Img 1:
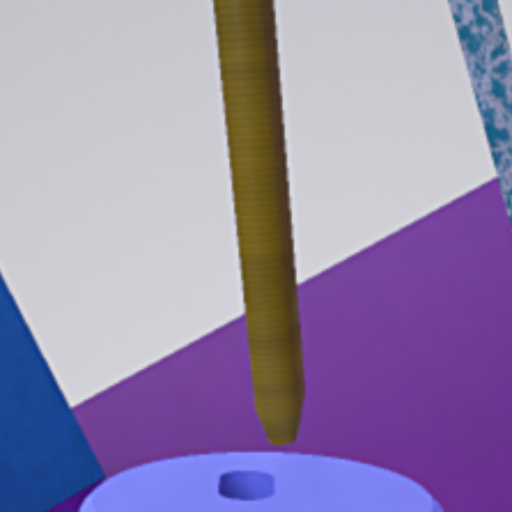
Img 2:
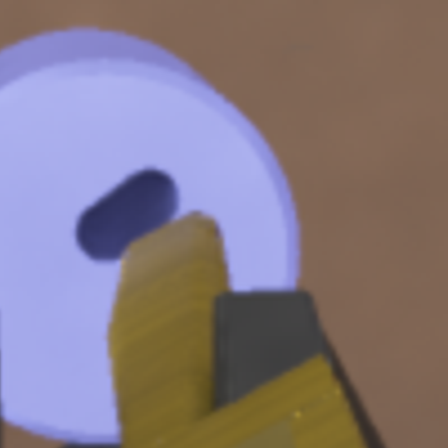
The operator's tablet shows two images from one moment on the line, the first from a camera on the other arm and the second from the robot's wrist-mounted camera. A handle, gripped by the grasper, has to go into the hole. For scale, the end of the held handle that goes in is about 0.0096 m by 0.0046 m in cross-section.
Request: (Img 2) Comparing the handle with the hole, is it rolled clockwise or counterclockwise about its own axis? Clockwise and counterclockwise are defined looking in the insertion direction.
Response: Clockwise
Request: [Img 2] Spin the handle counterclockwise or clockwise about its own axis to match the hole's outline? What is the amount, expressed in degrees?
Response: Counterclockwise, 8 degrees
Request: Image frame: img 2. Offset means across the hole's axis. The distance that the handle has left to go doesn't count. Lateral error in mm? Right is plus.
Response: 3.7 mm
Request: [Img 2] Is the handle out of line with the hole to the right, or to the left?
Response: right
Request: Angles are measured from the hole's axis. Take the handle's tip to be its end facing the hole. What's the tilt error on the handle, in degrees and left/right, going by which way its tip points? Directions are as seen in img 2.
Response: 5° right
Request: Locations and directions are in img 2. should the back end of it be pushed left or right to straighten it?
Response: right
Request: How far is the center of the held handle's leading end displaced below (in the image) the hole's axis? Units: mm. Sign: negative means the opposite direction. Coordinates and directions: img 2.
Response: 2.0
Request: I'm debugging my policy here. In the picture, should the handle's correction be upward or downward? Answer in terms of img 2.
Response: Upward
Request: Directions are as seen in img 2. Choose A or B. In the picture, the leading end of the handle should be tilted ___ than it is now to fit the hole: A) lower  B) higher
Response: B
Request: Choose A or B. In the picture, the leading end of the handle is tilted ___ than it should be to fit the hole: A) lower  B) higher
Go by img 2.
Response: A
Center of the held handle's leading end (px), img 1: (284, 436)
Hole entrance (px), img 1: (246, 484)
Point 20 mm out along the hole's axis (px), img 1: (245, 282)
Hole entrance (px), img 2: (127, 215)
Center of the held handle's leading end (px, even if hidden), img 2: (172, 244)
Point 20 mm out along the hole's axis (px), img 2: (143, 252)
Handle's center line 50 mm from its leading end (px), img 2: (169, 327)
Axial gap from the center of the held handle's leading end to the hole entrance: 4.6 mm
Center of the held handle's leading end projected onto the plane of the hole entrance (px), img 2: (168, 236)
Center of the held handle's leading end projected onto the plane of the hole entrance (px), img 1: (283, 480)
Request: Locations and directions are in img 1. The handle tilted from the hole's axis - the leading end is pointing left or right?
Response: Right
